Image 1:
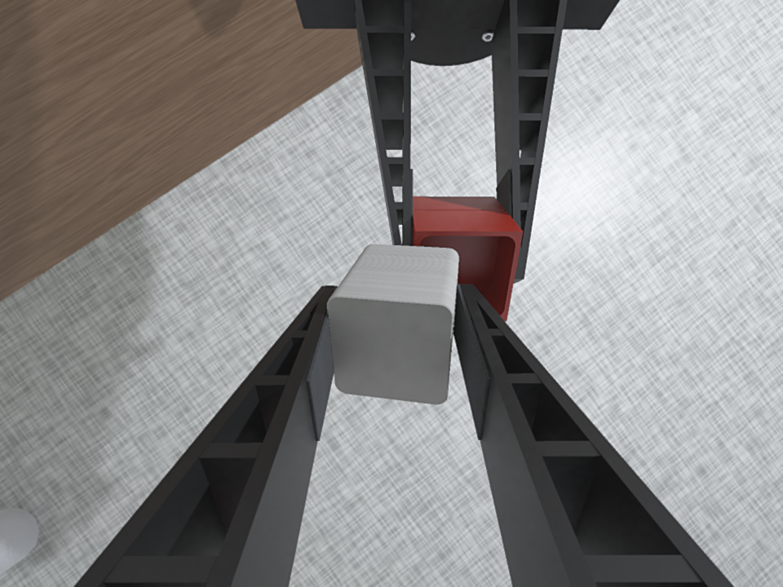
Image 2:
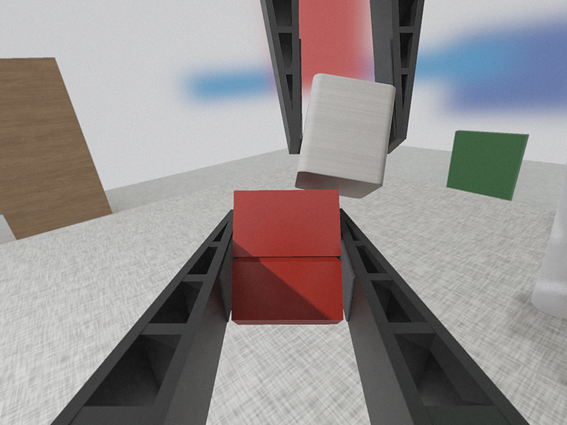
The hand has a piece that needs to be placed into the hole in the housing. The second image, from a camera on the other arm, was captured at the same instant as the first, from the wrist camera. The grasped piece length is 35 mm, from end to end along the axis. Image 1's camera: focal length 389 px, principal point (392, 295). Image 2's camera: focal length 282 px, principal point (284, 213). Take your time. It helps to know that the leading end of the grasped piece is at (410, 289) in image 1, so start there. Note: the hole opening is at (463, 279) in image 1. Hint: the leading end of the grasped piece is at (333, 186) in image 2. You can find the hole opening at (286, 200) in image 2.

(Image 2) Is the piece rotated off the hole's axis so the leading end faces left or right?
Left

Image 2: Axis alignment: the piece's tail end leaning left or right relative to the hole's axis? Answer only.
Right

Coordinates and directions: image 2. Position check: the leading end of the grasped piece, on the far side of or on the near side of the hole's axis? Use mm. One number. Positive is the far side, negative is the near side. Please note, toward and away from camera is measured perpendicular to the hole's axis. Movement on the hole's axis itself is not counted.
2.5

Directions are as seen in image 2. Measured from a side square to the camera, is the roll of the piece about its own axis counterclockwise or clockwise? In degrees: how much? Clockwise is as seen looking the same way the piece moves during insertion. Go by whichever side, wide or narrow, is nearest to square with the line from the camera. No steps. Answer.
Counterclockwise, 8.3 degrees

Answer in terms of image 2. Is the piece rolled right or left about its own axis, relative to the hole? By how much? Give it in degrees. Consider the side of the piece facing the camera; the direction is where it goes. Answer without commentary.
Right, 1.1 degrees

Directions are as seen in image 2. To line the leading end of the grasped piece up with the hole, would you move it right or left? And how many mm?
Left, 17.5 mm

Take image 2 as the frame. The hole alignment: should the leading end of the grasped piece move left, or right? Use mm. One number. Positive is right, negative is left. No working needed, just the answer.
-17.5
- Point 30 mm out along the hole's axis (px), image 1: (481, 332)
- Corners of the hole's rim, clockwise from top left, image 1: (419, 235), (517, 236), (503, 318), (416, 317)
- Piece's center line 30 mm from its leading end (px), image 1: (392, 342)
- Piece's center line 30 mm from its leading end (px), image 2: (345, 111)
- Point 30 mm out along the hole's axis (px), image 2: (285, 123)
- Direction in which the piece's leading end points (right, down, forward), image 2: [-0.17, 0.98, -0.11]
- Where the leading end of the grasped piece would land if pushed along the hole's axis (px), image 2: (333, 200)
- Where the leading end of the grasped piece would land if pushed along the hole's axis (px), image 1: (409, 281)
